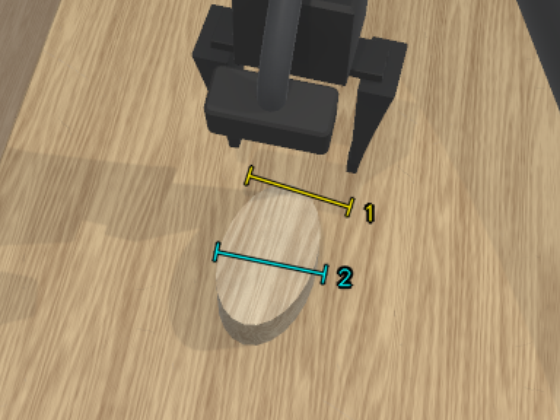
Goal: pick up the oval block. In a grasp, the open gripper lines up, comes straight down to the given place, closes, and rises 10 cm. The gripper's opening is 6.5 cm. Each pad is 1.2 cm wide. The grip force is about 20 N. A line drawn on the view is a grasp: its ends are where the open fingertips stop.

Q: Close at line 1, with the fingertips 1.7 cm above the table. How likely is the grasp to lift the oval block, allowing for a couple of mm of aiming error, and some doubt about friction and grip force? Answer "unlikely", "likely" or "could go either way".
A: unlikely
